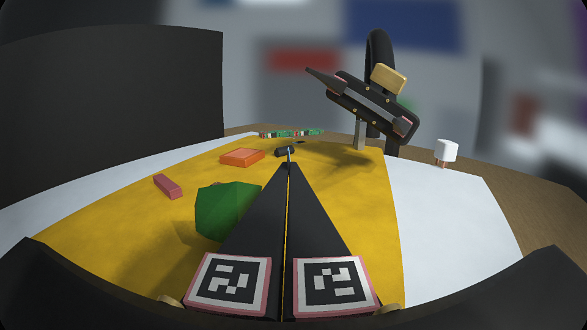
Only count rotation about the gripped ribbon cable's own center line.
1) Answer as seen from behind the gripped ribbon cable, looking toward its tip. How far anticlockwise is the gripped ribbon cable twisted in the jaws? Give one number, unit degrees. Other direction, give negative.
+7
